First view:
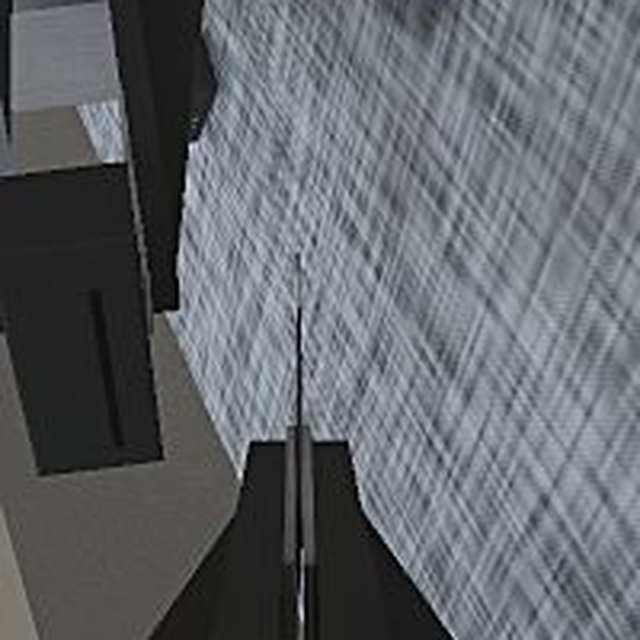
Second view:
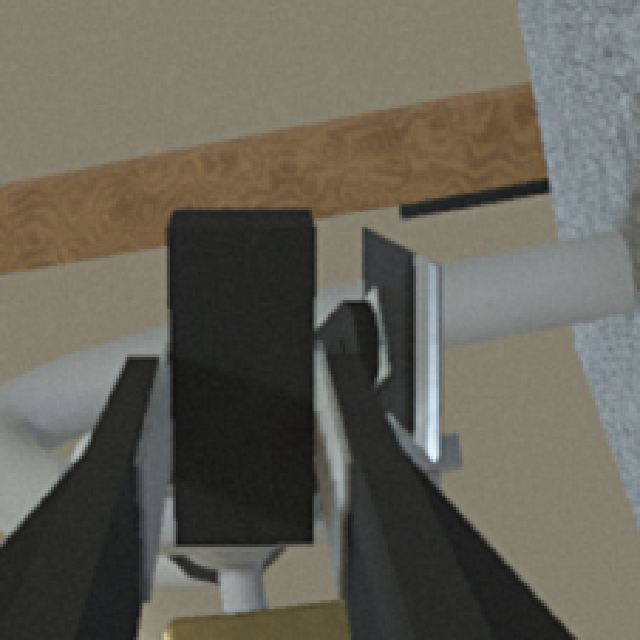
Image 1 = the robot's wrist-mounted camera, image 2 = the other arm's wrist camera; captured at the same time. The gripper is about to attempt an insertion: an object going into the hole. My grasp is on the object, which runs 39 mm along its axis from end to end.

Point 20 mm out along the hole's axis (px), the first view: (120, 489)
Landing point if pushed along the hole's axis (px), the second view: (442, 371)
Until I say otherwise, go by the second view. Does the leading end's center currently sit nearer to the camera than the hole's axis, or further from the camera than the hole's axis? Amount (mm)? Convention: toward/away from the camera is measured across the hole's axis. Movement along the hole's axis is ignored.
Further, 12.2 mm
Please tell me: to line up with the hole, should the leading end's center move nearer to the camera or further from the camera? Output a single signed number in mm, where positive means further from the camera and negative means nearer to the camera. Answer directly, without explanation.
-12.2
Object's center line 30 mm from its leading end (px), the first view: (298, 516)
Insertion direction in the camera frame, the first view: [-0.16, -0.66, 0.73]
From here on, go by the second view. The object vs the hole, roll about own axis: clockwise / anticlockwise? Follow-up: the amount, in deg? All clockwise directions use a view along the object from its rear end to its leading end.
Clockwise, 1 deg
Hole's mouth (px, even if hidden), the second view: (265, 346)
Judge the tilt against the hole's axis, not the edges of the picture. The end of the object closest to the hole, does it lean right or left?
It leans right.
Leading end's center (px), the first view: (297, 340)
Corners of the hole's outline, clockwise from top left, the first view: (89, 292), (100, 291), (125, 448), (115, 450)
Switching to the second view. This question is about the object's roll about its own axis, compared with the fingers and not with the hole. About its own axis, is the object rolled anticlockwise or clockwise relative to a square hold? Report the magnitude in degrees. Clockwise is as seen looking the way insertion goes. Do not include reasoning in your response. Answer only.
Clockwise, 1 deg
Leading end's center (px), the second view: (439, 366)
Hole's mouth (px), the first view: (108, 375)
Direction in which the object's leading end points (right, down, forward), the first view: [0.02, -0.66, 0.75]
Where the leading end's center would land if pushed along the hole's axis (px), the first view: (294, 329)
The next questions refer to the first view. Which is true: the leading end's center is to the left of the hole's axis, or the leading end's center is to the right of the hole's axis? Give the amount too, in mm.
Right, 25.8 mm
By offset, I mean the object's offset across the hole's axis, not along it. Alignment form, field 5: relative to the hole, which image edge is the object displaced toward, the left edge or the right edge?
Right edge
